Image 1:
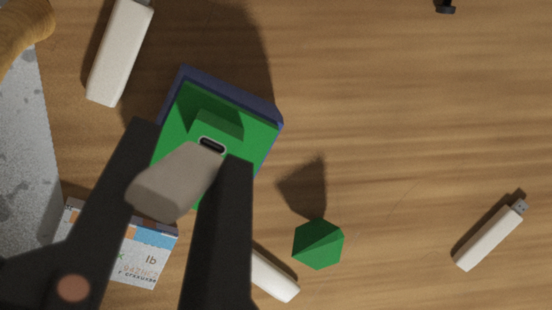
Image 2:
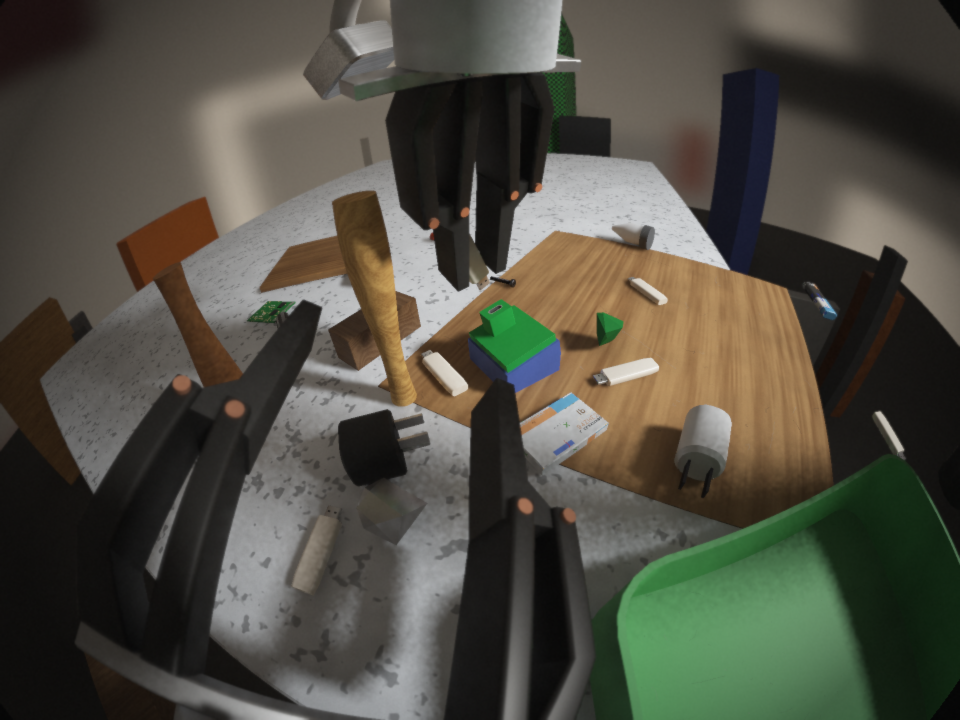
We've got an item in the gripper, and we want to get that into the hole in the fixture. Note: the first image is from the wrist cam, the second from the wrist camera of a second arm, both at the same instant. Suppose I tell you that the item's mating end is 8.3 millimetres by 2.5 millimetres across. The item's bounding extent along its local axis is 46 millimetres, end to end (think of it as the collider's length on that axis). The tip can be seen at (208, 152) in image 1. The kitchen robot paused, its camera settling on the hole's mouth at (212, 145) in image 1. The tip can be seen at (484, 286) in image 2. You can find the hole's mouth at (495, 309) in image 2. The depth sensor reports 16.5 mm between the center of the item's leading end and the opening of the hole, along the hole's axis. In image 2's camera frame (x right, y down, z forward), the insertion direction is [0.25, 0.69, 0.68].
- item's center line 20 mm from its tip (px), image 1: (189, 169)
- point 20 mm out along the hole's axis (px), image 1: (205, 168)
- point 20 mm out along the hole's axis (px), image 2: (488, 282)
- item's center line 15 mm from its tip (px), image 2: (474, 266)
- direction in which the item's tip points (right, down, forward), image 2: [0.41, 0.61, 0.68]
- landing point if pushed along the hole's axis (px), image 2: (490, 307)
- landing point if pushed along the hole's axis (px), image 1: (214, 134)

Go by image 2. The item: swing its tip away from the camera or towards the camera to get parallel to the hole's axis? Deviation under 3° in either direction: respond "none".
none

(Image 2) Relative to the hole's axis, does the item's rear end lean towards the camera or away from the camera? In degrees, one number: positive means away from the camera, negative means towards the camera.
-2

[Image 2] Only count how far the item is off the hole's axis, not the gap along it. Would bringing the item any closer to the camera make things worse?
No

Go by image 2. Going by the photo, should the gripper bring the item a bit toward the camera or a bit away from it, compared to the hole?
A bit toward the camera, 2.8 mm.

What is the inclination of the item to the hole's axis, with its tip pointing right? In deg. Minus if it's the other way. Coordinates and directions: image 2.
10

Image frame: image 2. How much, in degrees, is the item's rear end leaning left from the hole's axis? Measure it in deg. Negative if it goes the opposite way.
10

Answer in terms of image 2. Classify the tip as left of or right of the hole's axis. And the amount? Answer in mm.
2.4 mm left

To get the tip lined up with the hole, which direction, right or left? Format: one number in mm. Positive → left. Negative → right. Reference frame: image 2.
-2.4

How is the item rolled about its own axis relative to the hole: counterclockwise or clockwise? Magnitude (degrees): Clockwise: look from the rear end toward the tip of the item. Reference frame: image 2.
2° counterclockwise

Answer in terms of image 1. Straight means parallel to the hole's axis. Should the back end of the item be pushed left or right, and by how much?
Right, 9°
